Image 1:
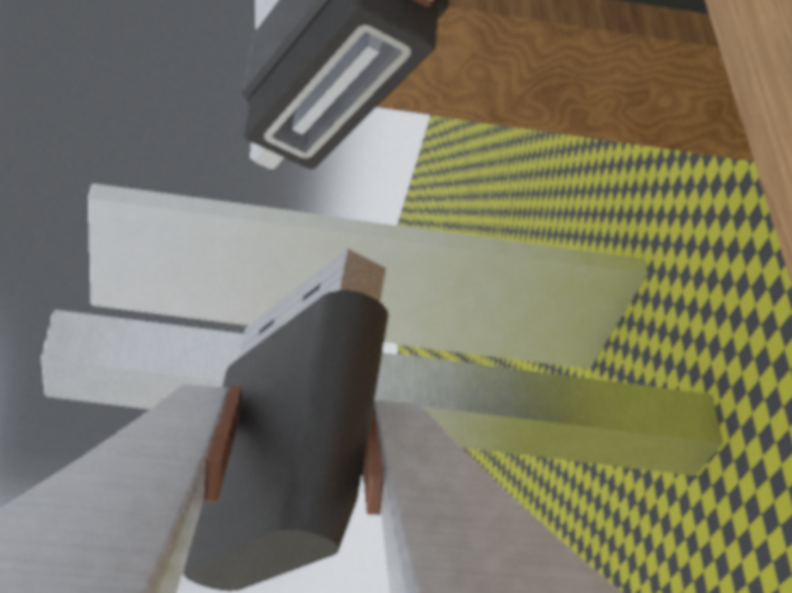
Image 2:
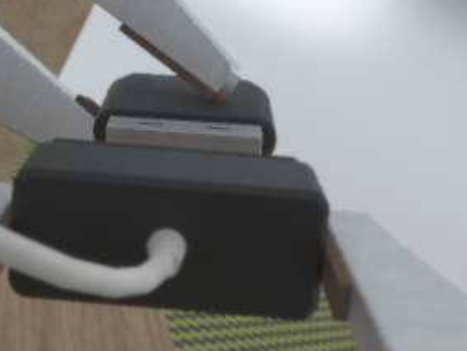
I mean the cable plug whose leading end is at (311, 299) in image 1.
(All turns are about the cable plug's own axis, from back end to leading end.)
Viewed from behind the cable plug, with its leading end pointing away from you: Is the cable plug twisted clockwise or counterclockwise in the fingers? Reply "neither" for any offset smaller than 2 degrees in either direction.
Clockwise

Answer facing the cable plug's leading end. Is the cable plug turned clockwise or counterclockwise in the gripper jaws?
Counterclockwise

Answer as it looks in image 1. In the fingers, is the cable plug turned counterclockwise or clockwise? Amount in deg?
29 degrees clockwise

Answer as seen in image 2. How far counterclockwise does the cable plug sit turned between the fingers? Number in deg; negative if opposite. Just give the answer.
+29
